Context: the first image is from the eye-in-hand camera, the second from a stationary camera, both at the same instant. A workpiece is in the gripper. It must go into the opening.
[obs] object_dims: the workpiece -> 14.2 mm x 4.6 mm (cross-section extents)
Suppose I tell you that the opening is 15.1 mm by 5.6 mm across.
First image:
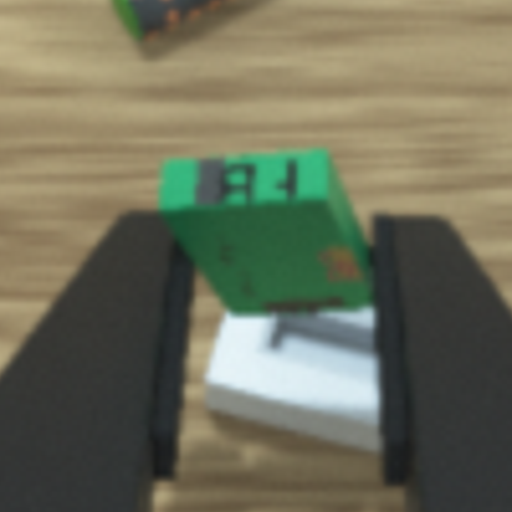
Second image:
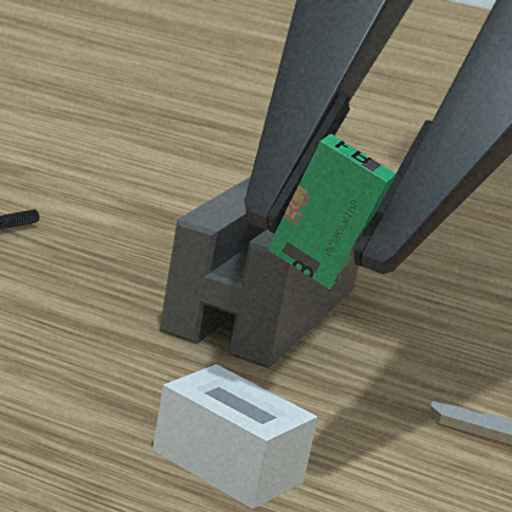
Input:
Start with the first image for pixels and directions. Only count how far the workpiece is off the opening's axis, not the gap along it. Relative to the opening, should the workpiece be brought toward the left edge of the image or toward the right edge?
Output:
It should be brought toward the right edge.
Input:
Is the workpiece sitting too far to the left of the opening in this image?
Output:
Yes
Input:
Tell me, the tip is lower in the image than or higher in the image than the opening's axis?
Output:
Lower
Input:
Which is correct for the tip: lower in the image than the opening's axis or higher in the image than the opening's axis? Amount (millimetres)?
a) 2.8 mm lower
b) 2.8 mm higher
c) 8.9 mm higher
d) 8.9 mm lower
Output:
a
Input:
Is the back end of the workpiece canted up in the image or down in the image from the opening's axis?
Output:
Up
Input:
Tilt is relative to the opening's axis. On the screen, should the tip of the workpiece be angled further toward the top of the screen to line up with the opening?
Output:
Yes
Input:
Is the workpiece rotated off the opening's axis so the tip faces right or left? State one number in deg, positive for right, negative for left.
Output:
16.1
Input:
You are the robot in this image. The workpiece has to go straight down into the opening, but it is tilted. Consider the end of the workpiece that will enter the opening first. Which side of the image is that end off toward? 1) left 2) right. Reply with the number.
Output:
2
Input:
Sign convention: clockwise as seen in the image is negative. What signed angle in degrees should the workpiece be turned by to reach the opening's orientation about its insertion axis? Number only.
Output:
-13.7
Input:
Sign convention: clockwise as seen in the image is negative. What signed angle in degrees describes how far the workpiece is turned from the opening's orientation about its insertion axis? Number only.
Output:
13.7
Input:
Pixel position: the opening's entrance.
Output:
(339, 340)
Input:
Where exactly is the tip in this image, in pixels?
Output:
(305, 292)
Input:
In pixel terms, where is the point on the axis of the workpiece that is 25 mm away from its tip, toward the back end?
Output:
(243, 181)
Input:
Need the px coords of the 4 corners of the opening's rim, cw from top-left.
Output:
(281, 301), (409, 334), (398, 380), (268, 346)
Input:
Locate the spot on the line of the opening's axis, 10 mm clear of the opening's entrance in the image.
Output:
(348, 319)
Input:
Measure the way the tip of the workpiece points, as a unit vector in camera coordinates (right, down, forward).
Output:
[0.22, 0.60, 0.77]
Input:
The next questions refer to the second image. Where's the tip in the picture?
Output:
(302, 265)
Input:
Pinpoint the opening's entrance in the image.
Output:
(240, 400)
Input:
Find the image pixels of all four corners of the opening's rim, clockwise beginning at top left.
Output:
(202, 388), (219, 381), (278, 412), (261, 420)
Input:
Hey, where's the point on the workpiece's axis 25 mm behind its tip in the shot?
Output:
(357, 159)
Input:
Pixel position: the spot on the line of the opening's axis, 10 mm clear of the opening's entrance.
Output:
(248, 355)
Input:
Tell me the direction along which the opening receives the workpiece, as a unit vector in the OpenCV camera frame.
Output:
[-0.14, 0.91, 0.39]
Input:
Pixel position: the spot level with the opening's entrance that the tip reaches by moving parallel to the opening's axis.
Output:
(274, 406)
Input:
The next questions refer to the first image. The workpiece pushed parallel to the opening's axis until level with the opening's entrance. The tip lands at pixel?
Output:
(284, 363)
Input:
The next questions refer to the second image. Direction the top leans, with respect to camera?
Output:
Toward the camera.
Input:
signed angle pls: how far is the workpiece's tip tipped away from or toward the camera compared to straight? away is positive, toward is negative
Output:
+11.6°
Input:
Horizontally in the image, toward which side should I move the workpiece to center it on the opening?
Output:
The left.
